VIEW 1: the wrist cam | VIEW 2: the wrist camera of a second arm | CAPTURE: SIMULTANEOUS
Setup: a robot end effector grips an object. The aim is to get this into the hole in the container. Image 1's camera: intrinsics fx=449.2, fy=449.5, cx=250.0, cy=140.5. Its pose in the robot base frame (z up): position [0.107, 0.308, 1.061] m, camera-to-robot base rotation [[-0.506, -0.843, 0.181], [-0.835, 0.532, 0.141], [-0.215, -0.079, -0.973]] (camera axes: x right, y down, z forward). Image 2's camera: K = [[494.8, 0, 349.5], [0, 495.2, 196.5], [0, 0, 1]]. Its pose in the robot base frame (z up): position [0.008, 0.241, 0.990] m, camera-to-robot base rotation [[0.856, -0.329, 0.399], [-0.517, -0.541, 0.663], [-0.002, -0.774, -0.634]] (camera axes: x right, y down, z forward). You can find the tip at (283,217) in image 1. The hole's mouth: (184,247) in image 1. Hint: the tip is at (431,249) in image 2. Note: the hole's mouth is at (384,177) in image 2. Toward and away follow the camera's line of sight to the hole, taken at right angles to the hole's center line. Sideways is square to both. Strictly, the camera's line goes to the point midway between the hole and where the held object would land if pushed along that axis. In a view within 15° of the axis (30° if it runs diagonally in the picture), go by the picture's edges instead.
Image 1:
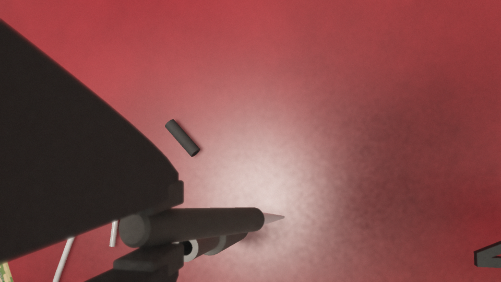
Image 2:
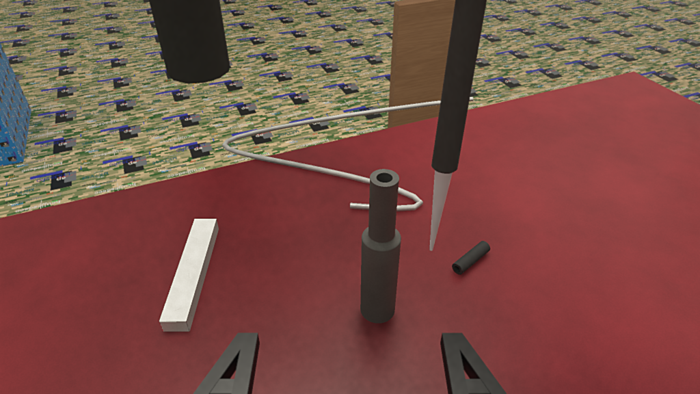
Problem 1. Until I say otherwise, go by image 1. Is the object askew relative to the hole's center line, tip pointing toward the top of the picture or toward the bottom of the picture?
down
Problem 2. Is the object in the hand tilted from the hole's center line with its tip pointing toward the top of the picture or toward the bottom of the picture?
down
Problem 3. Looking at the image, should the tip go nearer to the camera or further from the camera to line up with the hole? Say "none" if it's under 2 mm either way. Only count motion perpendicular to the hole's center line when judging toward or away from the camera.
further
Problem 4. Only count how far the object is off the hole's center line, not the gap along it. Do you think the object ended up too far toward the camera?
Yes
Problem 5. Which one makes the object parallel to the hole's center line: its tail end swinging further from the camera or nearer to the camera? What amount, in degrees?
nearer, 8°
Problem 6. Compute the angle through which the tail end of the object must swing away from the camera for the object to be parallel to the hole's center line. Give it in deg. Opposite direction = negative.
-8
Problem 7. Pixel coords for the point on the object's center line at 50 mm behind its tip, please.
(239,220)
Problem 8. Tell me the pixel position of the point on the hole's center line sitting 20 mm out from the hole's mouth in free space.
(169,254)
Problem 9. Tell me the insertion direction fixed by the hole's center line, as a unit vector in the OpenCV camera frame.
[0.22, 0.08, 0.97]
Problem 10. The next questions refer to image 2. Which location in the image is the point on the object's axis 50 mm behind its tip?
(449,132)
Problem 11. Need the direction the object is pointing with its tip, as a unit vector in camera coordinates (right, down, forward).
[-0.05, 0.88, 0.48]
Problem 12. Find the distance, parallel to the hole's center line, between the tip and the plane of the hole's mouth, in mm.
1.3 mm
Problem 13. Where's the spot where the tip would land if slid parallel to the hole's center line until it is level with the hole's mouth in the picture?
(430,252)
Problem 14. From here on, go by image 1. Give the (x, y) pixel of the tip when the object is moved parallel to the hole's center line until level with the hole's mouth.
(283,216)
